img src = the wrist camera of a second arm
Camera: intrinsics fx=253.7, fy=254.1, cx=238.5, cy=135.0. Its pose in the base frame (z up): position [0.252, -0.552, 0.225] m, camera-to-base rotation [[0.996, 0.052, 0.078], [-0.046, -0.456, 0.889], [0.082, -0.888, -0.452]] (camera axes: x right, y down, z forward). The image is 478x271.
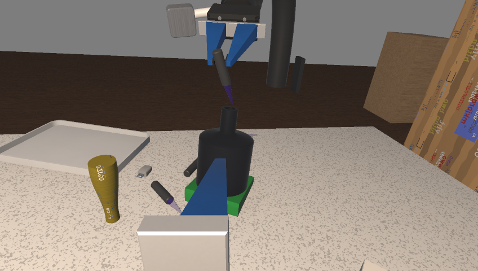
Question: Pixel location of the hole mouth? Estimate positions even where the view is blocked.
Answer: (230, 108)

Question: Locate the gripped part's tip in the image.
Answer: (232, 104)

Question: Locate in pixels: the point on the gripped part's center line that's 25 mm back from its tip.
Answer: (227, 86)

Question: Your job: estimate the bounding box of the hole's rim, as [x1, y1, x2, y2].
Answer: [224, 106, 235, 109]

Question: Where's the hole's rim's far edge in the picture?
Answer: (230, 106)

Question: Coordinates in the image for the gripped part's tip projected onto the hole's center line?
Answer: (230, 106)

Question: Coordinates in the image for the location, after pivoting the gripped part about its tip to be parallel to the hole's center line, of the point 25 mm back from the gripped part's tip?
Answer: (235, 84)

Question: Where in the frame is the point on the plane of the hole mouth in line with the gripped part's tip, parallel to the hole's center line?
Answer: (232, 105)

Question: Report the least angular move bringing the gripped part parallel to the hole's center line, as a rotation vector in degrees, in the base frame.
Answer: [-18, 21, -2]

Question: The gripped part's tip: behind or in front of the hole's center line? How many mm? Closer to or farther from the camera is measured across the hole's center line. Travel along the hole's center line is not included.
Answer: Can't tell exactly from this view: somewhere between 2.0 mm behind and 22.0 mm behind. A closer look or another angle would help.

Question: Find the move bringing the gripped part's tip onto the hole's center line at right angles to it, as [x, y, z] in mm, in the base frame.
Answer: [-3.5, -14.3, 1.8]

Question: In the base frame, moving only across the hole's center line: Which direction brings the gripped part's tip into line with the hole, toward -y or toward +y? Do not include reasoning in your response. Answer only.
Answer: -y

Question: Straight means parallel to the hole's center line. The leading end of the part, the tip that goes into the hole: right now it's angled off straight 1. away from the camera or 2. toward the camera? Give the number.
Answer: 1
